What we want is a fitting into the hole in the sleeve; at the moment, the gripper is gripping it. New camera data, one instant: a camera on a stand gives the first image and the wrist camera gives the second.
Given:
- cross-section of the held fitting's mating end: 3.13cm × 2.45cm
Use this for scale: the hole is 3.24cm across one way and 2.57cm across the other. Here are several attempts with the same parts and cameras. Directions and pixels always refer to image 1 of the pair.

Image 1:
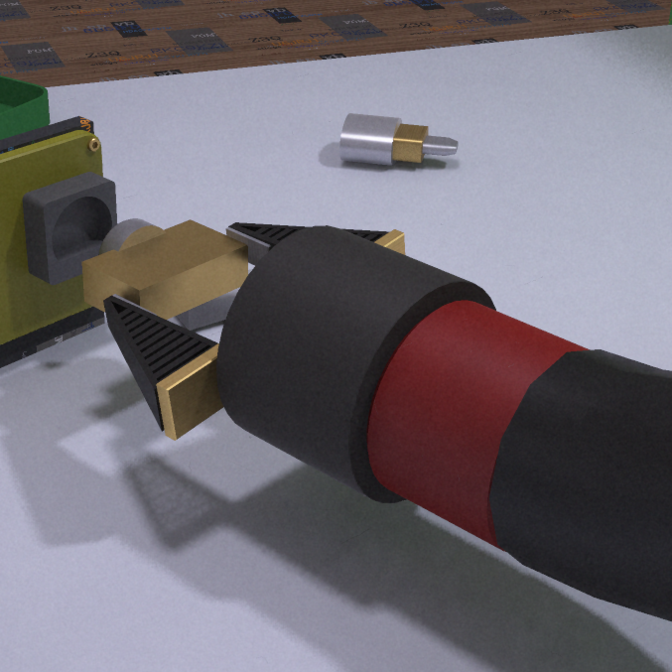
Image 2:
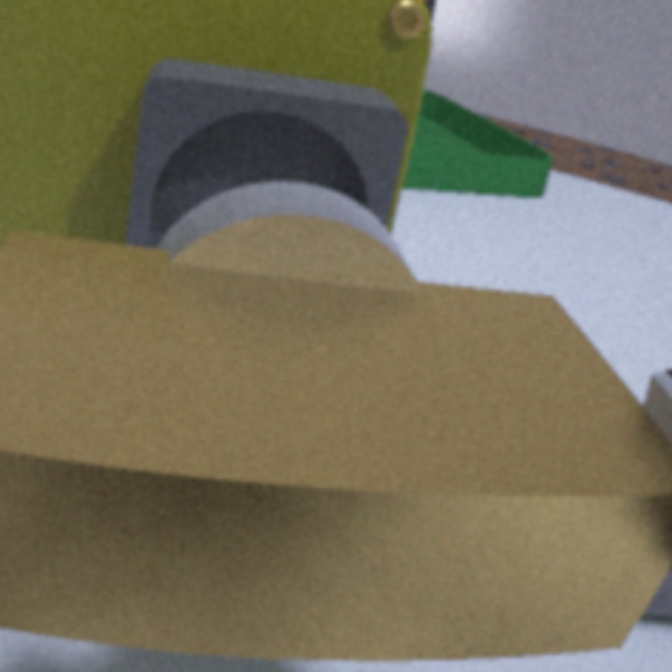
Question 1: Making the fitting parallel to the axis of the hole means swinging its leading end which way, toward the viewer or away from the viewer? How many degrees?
0°

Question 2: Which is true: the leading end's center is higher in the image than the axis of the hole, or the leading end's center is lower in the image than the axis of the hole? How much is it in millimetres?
0.0 mm

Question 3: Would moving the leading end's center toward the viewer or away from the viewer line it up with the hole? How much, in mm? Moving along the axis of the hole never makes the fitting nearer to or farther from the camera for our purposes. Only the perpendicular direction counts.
Toward, 0.1 mm
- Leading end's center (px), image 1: [125, 253]

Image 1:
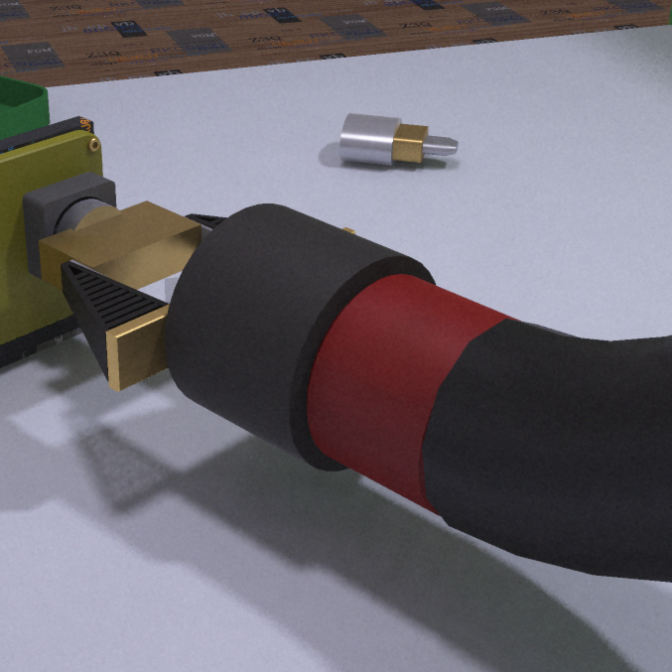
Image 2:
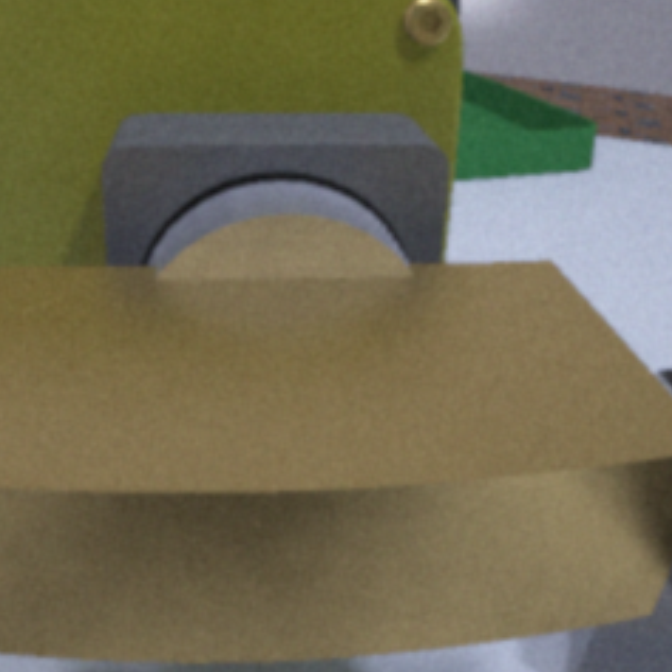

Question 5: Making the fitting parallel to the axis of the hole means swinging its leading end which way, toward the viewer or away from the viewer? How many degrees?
0°

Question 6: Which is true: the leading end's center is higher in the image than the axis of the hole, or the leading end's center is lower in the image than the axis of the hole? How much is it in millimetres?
0.0 mm

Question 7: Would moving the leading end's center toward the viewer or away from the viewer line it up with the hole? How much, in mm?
0.0 mm
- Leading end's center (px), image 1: [83, 233]

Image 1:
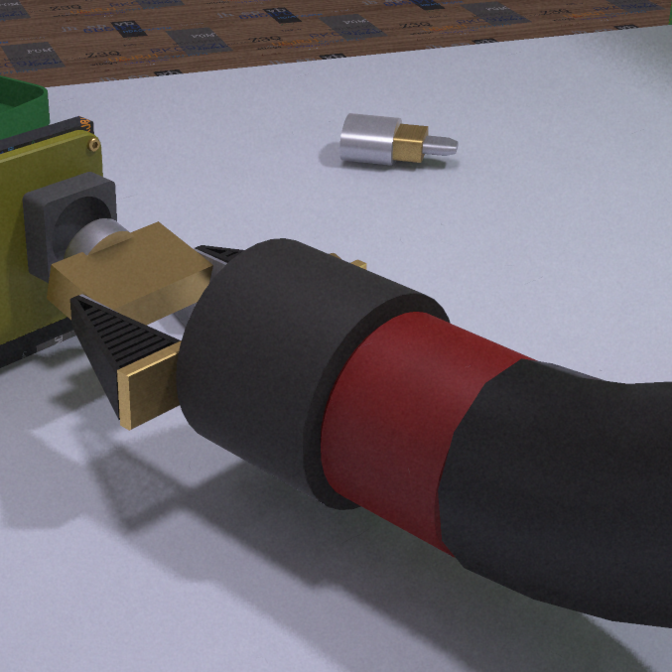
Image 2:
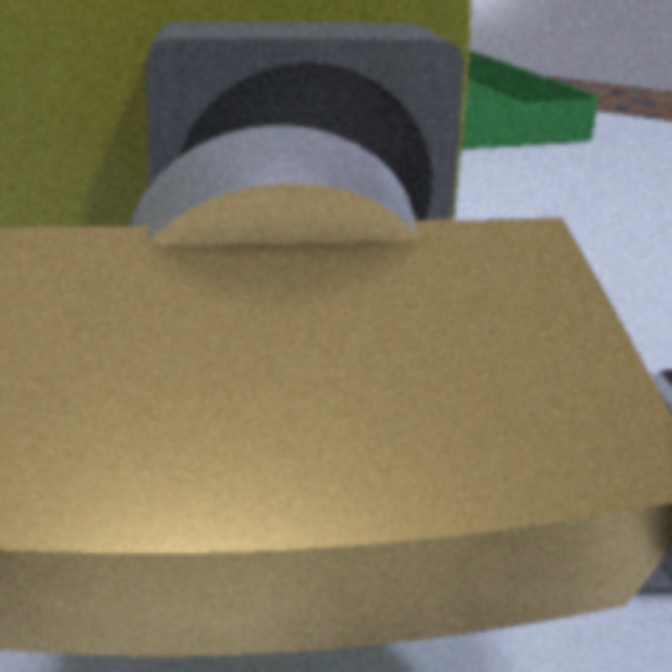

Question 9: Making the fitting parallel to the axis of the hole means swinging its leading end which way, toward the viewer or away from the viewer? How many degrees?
Away, 11°

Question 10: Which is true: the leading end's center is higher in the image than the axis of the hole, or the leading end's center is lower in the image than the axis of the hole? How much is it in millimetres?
Lower, 4.4 mm

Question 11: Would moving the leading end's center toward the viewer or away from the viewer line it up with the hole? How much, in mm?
Away, 2.9 mm
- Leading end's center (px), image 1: [91, 248]
